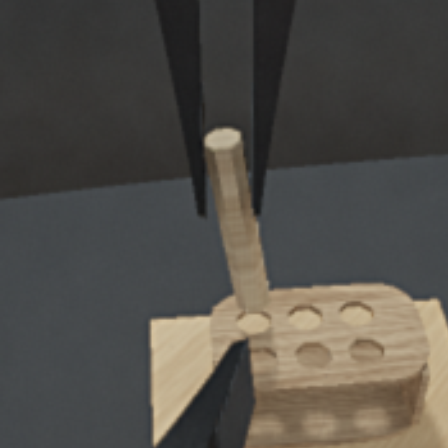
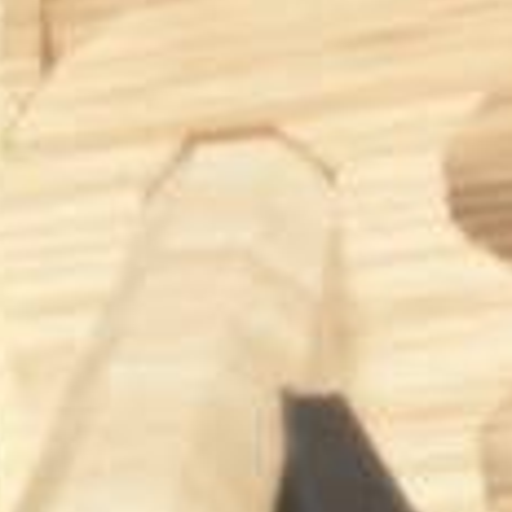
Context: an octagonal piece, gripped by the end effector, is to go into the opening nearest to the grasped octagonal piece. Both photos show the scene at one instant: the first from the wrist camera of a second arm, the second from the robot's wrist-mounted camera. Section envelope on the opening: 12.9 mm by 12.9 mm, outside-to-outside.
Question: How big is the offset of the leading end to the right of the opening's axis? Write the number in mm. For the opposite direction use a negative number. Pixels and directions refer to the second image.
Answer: -0.2
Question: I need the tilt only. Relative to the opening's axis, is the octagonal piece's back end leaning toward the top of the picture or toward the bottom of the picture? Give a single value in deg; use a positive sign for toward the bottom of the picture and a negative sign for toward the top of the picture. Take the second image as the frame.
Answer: +1
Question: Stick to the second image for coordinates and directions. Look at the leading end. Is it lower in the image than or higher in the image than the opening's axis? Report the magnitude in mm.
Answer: Higher, 1.3 mm
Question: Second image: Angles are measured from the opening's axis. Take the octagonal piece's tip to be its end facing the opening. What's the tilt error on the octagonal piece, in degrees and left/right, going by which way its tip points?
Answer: 8° right
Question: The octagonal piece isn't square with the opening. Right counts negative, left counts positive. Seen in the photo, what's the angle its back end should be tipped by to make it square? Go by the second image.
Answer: -8°
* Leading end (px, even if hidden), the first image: (253, 301)
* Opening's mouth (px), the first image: (254, 320)
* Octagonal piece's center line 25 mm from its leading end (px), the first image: (243, 251)
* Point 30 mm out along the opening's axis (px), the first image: (254, 260)
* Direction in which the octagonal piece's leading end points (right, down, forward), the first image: [0.12, 0.72, 0.69]
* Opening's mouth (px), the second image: (242, 219)
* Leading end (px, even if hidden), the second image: (247, 231)
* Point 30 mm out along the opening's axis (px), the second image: (272, 347)
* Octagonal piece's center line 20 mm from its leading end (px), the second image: (219, 322)
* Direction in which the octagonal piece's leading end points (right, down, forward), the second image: [0.21, -0.27, 0.94]
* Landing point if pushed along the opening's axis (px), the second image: (240, 199)
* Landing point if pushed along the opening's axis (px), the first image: (253, 318)
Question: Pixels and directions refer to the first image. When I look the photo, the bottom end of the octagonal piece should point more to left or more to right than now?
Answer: left
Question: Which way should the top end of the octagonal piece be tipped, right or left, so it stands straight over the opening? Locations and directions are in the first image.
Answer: It should be tipped right.
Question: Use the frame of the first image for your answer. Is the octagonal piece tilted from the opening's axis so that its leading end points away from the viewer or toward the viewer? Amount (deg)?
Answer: Away, 1°
